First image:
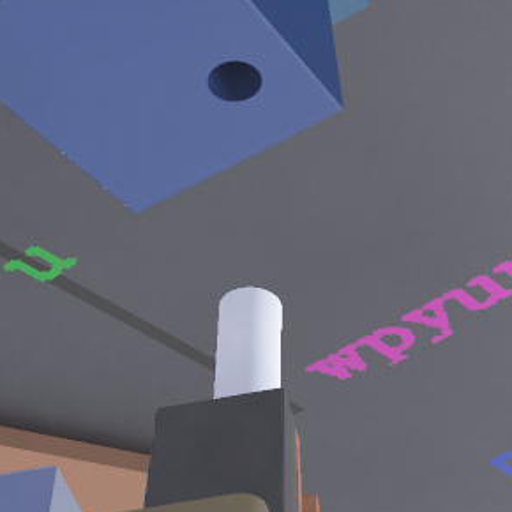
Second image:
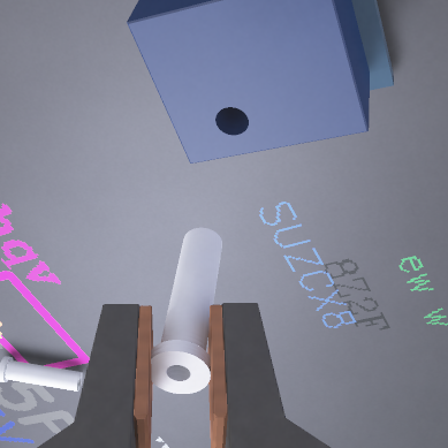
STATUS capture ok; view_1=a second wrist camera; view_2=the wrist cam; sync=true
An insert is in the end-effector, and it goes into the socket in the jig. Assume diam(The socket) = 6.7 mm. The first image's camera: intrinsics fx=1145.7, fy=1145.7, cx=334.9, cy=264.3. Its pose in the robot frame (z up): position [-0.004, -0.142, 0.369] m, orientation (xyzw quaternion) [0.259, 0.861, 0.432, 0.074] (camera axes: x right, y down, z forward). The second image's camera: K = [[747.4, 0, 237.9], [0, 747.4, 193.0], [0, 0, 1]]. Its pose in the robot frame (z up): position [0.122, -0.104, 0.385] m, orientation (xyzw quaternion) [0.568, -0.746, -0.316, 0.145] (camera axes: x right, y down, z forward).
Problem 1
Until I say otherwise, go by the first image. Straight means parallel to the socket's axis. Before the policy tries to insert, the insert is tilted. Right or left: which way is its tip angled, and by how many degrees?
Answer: Right, 4 degrees
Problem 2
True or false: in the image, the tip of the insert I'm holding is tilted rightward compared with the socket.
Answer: True
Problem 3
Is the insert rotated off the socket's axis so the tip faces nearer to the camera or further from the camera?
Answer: Further
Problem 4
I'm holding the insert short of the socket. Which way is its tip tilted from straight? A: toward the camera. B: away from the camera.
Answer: B
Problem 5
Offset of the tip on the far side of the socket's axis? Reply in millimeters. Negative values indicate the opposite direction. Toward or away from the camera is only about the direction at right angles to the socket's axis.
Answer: -0.5
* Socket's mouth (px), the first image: (234, 81)
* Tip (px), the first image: (250, 306)
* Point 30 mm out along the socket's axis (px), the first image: (246, 272)
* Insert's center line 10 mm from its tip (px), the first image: (247, 386)
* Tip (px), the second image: (202, 242)
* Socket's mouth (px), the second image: (232, 121)
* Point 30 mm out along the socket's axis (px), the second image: (205, 221)
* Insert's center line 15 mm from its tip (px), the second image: (190, 308)
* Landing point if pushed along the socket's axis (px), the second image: (234, 122)
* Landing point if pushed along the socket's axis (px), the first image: (236, 78)
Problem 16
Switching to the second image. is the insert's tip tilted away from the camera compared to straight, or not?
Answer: yes
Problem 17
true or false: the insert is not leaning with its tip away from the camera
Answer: false
